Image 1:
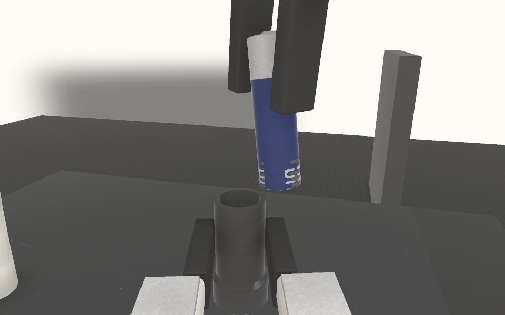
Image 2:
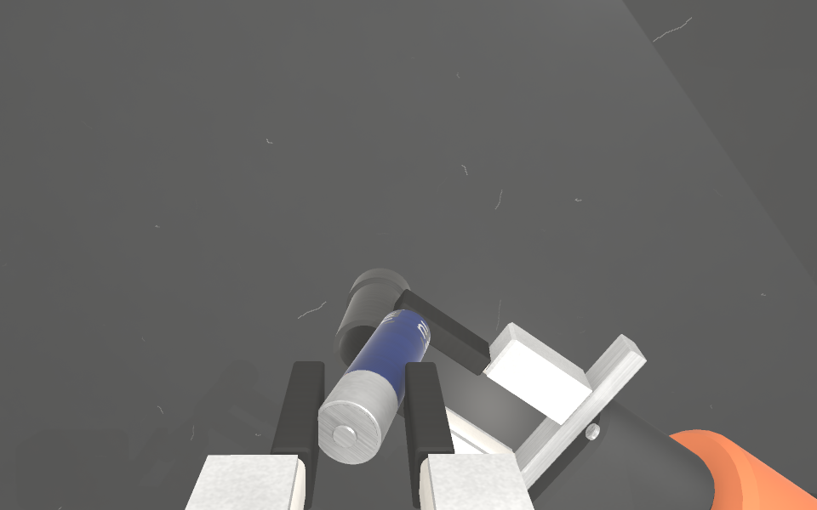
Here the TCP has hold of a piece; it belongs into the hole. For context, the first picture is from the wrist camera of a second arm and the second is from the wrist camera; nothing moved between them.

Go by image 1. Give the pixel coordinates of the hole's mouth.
[239, 198]
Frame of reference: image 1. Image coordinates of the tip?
[280, 185]
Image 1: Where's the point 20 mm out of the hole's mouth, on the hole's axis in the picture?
[238, 145]
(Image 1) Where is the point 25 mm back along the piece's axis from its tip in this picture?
[274, 113]
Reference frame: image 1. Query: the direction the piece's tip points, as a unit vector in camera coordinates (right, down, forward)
[0.09, 0.98, 0.18]
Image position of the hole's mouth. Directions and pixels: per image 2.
[365, 349]
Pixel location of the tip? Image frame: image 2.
[405, 333]
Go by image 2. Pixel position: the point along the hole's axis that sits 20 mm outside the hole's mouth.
[354, 383]
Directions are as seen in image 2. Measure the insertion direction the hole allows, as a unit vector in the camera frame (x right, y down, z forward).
[0.06, -0.29, 0.95]
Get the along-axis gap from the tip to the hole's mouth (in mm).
7.1
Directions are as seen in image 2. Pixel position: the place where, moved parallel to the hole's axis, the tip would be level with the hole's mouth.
[407, 322]
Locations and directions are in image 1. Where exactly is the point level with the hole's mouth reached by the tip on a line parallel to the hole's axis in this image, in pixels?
[279, 203]
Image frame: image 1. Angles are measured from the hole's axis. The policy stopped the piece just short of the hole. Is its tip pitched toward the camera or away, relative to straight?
Its tip is pitched toward the camera.
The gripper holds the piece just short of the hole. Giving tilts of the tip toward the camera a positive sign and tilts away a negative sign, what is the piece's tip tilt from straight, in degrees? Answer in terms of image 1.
+8.0°
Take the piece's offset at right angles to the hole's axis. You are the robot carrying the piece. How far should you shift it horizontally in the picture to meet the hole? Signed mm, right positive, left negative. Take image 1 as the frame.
-14.5 mm
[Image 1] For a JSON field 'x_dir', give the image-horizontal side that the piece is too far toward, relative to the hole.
right
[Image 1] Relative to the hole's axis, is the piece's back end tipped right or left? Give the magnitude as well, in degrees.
5.2° left
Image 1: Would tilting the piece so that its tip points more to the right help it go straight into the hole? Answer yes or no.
no
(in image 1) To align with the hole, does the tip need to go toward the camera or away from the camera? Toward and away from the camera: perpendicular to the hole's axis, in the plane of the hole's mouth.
away
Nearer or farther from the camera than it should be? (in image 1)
nearer
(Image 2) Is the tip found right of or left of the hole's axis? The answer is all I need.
right
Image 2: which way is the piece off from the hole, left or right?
right
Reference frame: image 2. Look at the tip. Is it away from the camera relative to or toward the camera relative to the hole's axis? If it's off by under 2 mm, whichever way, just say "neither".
toward
